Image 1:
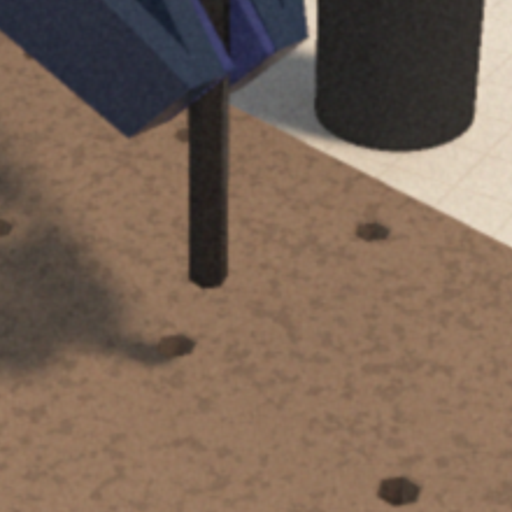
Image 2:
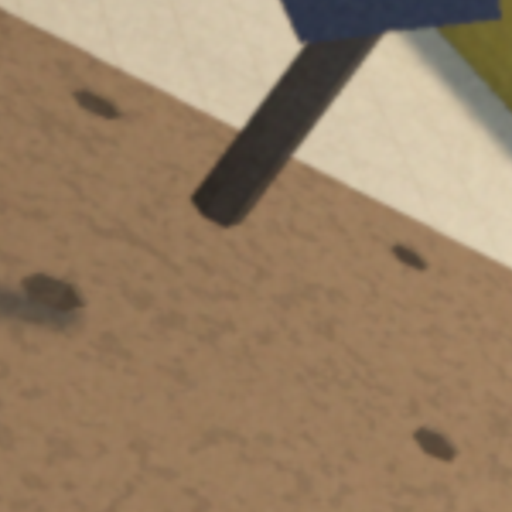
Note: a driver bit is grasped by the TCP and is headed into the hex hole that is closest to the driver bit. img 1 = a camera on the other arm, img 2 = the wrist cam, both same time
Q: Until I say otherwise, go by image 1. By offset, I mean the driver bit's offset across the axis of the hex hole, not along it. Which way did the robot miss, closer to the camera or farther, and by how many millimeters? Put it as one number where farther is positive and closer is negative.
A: -3.9 mm
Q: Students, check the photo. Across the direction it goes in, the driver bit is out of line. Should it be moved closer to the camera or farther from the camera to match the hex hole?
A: Farther
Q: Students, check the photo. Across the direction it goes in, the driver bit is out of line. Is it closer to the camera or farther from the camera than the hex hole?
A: Closer
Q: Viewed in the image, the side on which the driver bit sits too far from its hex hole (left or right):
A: Right
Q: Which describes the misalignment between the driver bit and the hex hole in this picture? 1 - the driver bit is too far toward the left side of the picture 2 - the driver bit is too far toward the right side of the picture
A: 2
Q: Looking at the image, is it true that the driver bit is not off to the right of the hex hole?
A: No
